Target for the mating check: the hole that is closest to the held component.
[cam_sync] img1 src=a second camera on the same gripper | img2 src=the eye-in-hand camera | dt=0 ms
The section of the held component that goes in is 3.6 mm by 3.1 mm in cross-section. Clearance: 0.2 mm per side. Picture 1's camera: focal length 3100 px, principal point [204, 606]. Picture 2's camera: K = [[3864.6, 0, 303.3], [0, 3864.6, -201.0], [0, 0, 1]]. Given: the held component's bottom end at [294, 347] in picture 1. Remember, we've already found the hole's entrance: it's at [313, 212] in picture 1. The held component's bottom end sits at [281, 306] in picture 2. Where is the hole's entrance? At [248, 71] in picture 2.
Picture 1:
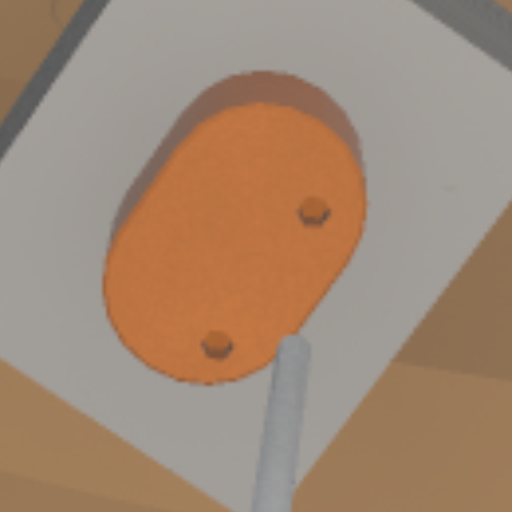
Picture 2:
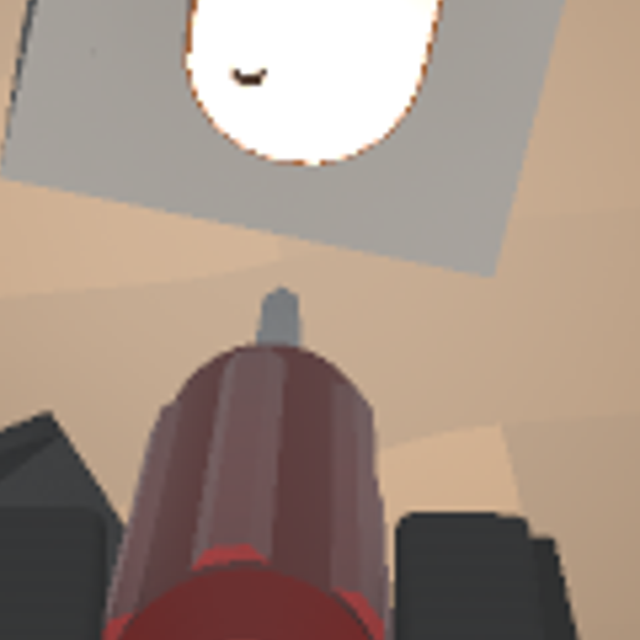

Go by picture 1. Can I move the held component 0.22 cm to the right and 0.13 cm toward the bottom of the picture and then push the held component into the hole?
Not yet. Tilt the held component's rear end 4 degrees to the right and 14 degrees toward the top of the picture, pivoting on its tip. Roll it 12 degrees clockwise, as seen from its rear end. Then make that move, and slide it straight in.
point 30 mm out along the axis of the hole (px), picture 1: [315, 283]
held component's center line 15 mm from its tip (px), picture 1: [282, 429]
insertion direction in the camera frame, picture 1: [0.03, -0.37, 0.93]
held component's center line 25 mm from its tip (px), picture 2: [277, 355]
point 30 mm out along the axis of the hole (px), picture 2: [250, 182]
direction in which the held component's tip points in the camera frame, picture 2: [0.01, -0.02, 1.00]
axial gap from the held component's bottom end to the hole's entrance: 5.79 cm
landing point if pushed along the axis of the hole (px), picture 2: [274, 74]
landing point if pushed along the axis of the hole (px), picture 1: [294, 201]
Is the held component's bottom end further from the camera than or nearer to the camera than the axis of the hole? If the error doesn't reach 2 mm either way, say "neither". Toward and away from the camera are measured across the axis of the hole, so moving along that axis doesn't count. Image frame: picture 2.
neither
